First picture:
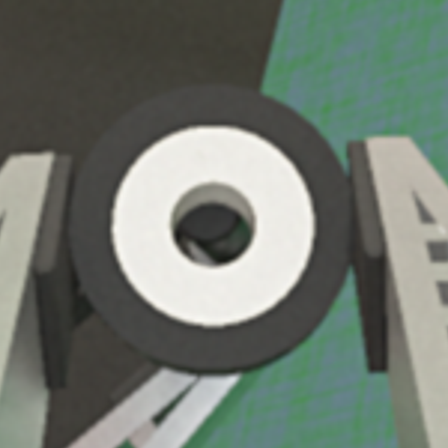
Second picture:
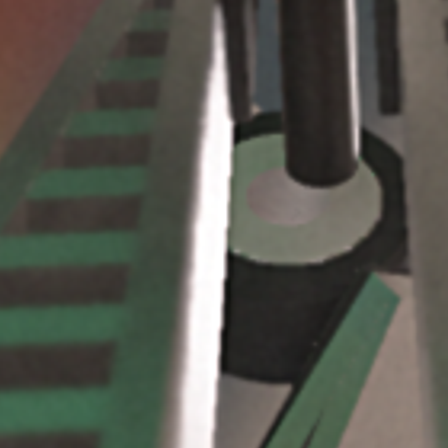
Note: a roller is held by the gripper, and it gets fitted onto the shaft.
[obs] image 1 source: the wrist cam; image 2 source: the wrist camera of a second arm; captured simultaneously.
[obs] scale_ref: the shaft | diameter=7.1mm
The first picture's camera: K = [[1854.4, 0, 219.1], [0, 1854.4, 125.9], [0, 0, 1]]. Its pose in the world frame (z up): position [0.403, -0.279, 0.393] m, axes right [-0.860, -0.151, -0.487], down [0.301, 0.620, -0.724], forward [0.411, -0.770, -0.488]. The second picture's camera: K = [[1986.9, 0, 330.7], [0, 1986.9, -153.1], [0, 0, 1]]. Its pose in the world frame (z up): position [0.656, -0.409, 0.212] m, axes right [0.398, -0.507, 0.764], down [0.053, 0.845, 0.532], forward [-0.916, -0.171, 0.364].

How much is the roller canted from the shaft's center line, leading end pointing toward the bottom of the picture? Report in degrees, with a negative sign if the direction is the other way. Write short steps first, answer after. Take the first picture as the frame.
Leading end at (212, 242)
10 mm back along its center line: (213, 227)
If it were straight, that would be at (199, 229)
The difference has a component of 2.5 px toward the top of the picture
At about 10.72 px/mm, that's 2.5 / 10.72 = 0.2 mm
Its back end leans asin(0.2 / 10) = 1° that way, so its leading end points toward the bottom of the picture
=> 1
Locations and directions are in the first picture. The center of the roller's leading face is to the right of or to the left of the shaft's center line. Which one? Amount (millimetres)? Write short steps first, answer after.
Leading end at (212, 242), shaft at (207, 208)
Gap along the axis ≈ 1.7 mm
Pushed straight on, it lands at (214, 244)
Its miss has a component of 7.8 px right
Scale that way ≈ 10.03 px/mm
Offset = 7.8 / 10.03 = 0.8 mm
=> 0.8 mm right
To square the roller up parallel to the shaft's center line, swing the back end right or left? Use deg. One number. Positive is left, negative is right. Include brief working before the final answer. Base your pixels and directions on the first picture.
Leading end at (212, 242)
10 mm back along its center line: (213, 227)
If it were straight, that would be at (199, 229)
The difference has a component of 13.2 px right
At about 10.71 px/mm, that's 13.2 / 10.71 = 1.2 mm
Its back end leans asin(1.2 / 10) = 7° that way, so its leading end points left
=> 7
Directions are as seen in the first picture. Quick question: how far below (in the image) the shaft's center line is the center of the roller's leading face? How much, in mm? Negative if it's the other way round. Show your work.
Leading end at (212, 242), shaft at (207, 208)
Gap along the axis ≈ 1.7 mm
Pushed straight on, it lands at (214, 244)
Its miss has a component of 36.4 px toward the bottom of the picture
Scale that way ≈ 10.03 px/mm
Offset = 36.4 / 10.03 = 3.6 mm
=> 3.6
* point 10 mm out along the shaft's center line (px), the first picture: (193, 193)
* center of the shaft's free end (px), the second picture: (322, 169)
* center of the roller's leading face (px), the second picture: (288, 195)
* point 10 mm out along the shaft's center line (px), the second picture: (325, 252)
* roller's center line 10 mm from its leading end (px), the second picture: (286, 270)
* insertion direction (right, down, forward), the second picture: [-0.03, -0.89, -0.45]
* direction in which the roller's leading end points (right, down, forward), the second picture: [0.03, -0.84, -0.55]
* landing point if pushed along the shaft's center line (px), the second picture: (287, 181)
